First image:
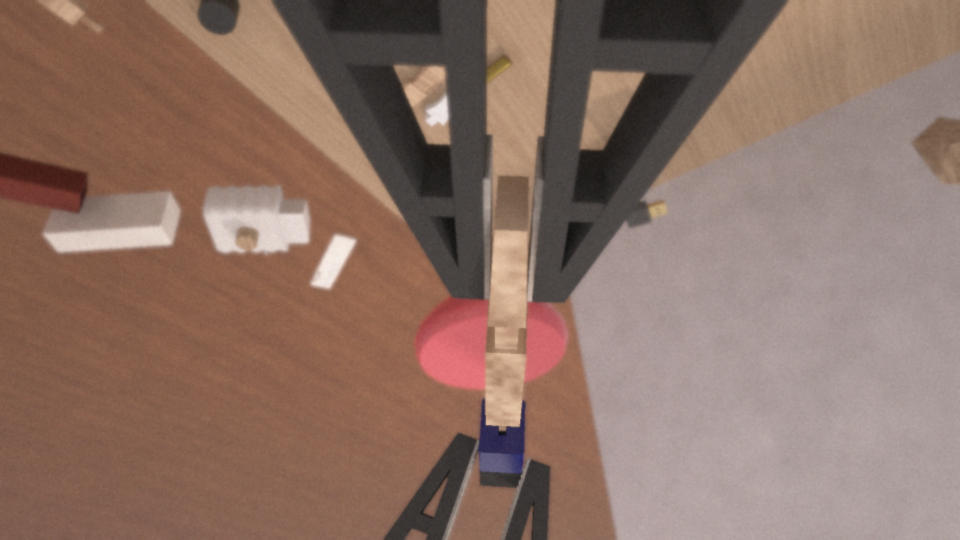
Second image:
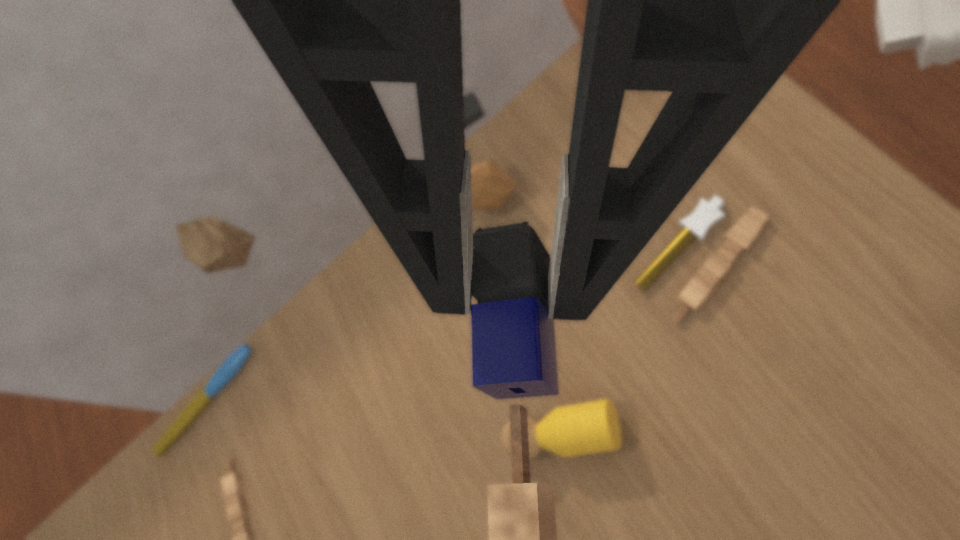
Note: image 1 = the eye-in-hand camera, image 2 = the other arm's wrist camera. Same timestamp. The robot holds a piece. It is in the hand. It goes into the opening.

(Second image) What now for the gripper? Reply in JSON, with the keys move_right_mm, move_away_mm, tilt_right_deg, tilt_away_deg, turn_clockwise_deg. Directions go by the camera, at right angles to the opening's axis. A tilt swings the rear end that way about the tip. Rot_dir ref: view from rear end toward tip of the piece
{"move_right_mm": 0.0, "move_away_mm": 0.0, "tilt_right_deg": 0, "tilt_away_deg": 0, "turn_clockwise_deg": 0}
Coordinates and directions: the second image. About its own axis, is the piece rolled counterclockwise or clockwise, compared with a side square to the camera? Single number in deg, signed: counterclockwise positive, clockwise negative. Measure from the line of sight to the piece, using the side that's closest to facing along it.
14
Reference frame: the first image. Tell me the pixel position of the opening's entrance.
(502, 425)
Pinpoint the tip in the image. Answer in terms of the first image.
(502, 421)
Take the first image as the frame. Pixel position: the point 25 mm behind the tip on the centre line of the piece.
(505, 367)
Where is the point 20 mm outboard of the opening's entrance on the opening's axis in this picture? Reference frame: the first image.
(504, 384)
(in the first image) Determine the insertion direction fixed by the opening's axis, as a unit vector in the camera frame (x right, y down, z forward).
[0.01, 0.58, 0.81]
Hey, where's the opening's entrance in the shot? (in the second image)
(517, 390)
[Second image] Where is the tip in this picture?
(518, 406)
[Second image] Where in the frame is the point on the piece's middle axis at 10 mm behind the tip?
(521, 479)
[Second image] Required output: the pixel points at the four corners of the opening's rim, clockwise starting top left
(507, 388), (519, 387), (527, 392), (515, 393)
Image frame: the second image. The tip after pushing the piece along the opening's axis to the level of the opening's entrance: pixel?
(517, 390)
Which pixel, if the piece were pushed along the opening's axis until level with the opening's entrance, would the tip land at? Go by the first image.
(502, 425)
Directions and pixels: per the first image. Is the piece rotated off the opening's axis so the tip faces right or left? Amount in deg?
0 degrees
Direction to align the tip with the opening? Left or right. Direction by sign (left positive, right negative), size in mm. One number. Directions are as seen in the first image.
0.0
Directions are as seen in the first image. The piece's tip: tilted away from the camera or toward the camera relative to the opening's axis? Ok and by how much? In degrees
0 degrees
